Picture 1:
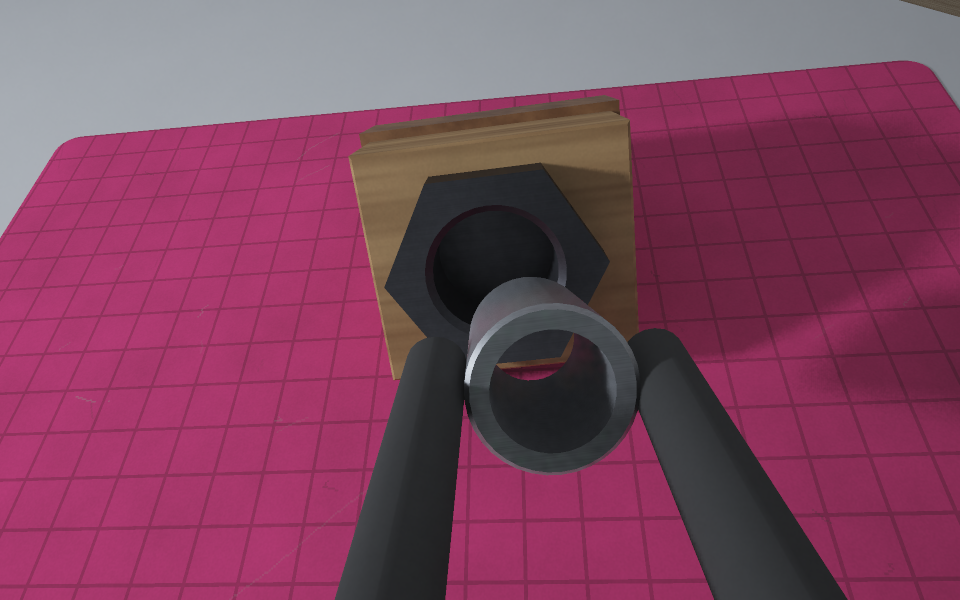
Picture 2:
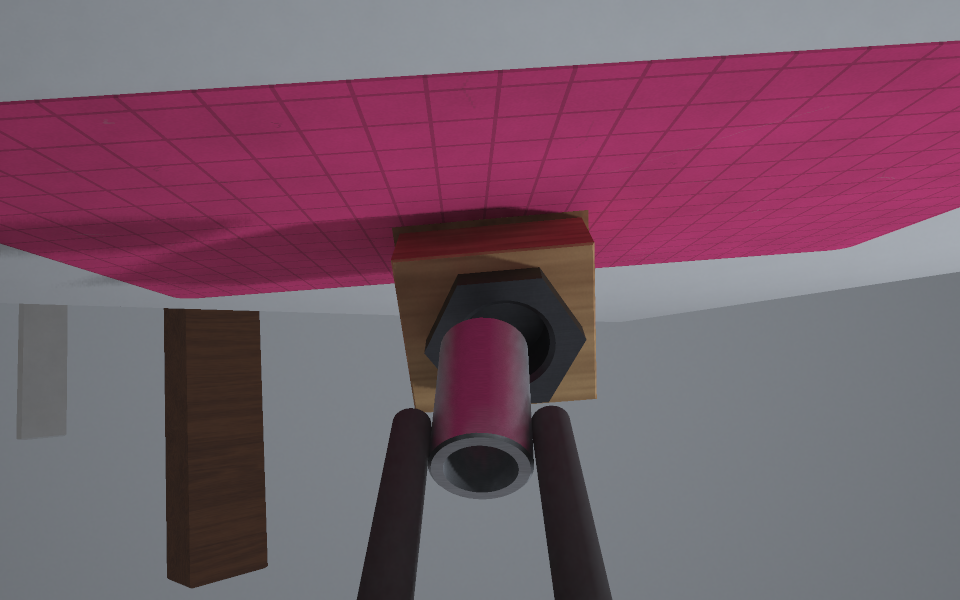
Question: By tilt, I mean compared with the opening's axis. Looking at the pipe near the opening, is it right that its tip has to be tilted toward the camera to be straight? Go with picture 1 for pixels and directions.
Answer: Yes
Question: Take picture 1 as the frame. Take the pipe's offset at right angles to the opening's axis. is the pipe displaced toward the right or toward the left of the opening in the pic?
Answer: toward the right
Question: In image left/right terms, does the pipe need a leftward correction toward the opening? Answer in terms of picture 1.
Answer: Yes
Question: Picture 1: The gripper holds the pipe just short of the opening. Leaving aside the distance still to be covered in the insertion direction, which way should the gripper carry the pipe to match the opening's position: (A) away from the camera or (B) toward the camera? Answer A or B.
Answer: B
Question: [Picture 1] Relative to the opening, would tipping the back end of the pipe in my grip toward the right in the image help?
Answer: No
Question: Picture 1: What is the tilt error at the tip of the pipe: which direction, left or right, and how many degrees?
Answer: Left, 2°
